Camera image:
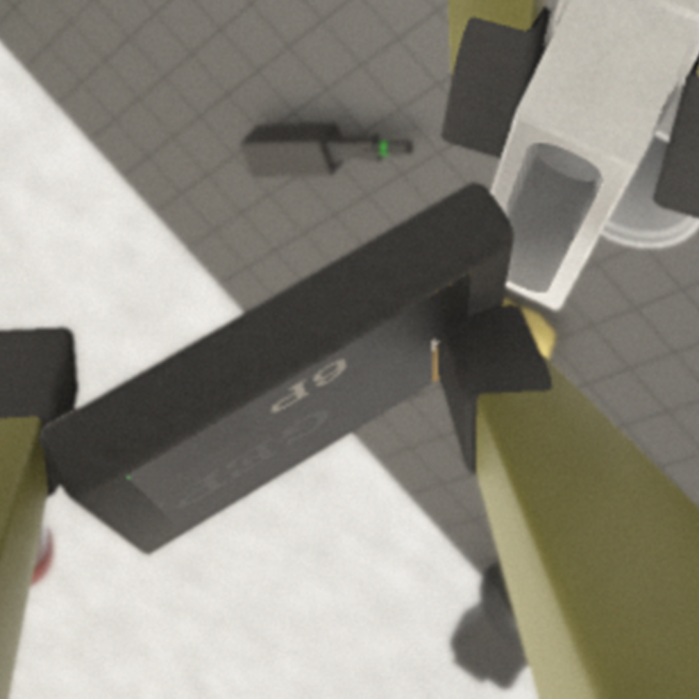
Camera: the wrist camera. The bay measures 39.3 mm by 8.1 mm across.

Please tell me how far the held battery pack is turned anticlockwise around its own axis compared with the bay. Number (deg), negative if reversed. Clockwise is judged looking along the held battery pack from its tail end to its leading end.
3

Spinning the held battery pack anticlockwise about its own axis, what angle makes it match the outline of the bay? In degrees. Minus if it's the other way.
-3

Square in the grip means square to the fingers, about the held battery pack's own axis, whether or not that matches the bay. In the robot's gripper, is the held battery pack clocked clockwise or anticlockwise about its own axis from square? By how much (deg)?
13° anticlockwise

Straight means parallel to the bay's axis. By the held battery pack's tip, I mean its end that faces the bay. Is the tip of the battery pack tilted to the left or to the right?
The tip is tilted to the right.

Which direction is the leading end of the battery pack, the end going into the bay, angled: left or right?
right

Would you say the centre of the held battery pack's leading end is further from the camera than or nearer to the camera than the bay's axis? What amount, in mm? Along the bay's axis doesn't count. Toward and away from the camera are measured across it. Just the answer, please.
7 mm nearer

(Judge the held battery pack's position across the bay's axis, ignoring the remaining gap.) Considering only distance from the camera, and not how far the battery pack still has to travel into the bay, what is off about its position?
It is too close to the camera

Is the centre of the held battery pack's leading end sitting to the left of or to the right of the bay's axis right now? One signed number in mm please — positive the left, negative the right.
3

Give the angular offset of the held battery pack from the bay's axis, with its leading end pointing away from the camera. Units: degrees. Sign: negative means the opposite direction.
-6

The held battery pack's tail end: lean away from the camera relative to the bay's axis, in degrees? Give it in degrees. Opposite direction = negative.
6

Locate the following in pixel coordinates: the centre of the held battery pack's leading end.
x=488, y=269

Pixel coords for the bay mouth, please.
x=538, y=225

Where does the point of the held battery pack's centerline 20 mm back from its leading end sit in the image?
x=320, y=369

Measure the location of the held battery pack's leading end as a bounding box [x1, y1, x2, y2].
[468, 186, 514, 336]

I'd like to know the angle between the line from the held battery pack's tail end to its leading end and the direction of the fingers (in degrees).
75

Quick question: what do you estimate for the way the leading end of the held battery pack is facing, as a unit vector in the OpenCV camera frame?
[0.87, -0.46, 0.18]

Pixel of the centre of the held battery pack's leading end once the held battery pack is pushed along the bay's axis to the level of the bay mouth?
x=525, y=191

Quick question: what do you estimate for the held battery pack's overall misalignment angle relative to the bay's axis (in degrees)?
33
